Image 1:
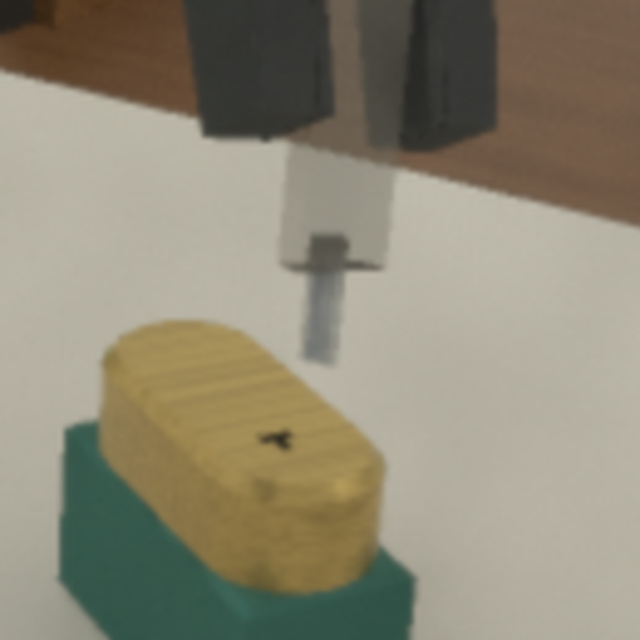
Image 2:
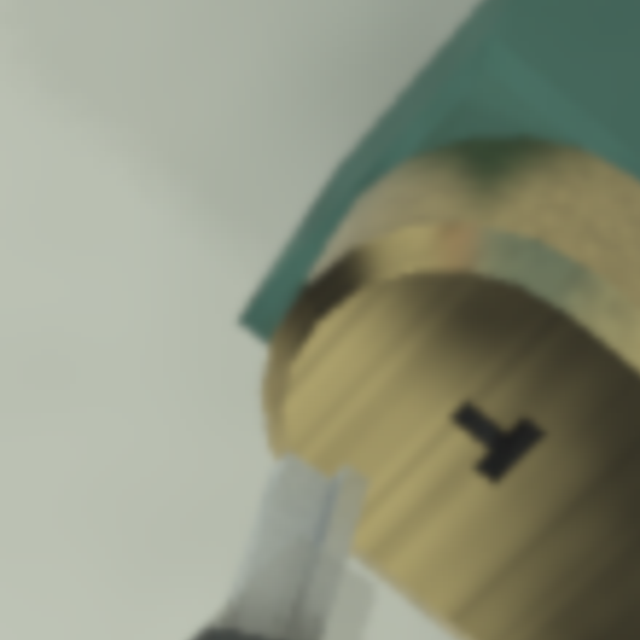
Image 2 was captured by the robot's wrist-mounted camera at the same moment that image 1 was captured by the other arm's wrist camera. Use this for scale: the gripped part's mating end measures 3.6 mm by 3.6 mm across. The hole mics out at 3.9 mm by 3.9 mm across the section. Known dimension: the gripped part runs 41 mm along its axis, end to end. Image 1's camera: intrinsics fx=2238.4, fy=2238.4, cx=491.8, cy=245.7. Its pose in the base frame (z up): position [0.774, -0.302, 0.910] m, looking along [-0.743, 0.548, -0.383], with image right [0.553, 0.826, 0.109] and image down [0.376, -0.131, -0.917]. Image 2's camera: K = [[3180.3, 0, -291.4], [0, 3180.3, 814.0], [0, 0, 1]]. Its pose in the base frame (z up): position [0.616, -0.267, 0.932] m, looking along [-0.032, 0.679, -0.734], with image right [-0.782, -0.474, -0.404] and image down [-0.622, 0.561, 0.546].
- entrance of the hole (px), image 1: x=280, y=441
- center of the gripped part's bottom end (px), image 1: x=322, y=362
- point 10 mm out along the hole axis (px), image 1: x=287, y=356
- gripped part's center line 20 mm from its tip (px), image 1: x=341, y=168
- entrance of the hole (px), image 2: x=489, y=434
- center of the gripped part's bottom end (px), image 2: x=313, y=479
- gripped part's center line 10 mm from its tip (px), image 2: x=266, y=629
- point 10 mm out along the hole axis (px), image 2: x=439, y=537
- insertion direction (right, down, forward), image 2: [0.40, -0.55, 0.73]
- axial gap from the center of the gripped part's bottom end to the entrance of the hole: 12.0 mm
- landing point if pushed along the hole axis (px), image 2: x=381, y=359
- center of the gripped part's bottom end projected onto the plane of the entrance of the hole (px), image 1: x=313, y=467
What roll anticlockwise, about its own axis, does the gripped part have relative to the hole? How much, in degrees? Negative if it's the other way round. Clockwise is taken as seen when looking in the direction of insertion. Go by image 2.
0
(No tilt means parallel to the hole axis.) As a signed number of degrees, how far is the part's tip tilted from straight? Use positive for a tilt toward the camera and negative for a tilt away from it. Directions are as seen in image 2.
+9°
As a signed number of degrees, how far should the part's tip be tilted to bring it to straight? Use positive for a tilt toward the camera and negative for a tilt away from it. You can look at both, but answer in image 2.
-9°
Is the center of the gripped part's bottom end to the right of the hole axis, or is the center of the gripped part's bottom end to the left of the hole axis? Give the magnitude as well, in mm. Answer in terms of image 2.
6.1 mm left
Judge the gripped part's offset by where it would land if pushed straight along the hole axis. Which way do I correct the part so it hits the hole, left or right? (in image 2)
right
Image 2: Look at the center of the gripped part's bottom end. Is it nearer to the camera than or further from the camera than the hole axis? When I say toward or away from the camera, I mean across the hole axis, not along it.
nearer
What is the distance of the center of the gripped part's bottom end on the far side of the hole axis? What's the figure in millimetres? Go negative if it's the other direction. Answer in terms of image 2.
-1.1
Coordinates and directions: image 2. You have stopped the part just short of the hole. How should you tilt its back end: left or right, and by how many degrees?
Left, 8°
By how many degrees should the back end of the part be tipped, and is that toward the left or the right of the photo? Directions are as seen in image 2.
8°, toward the left.
